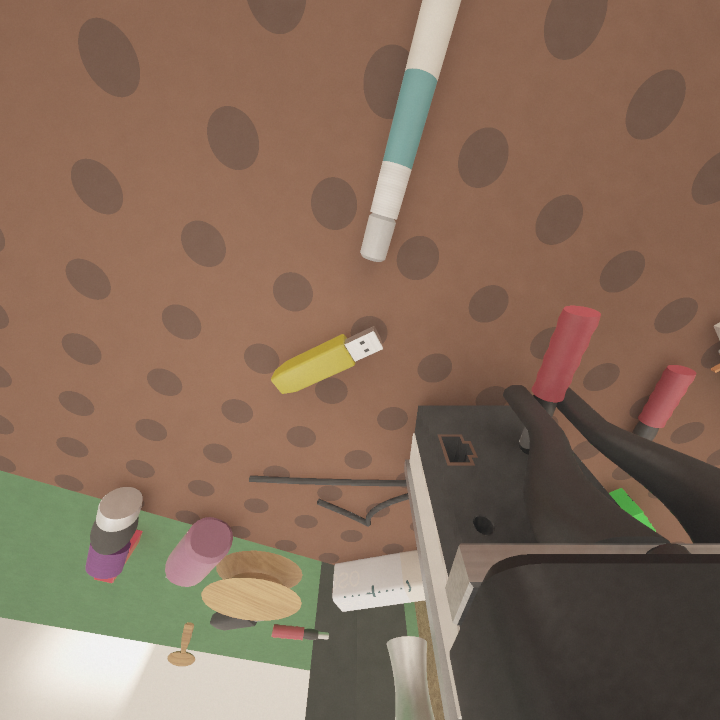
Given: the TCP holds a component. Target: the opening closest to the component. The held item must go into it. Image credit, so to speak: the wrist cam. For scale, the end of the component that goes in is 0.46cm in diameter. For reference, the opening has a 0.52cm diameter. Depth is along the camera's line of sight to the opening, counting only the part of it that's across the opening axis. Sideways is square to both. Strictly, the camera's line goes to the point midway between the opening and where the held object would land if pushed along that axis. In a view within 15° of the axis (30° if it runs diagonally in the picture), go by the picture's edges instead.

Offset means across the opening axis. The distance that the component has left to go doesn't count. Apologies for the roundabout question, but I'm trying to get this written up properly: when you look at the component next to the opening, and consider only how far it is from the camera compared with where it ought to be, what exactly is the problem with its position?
It's too close to the camera
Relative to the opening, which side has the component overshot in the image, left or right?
Left
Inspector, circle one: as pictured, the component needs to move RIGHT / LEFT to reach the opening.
Right
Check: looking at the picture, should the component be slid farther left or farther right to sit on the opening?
Farther right
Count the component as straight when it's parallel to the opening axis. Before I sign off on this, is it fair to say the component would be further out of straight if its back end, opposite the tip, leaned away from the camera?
No
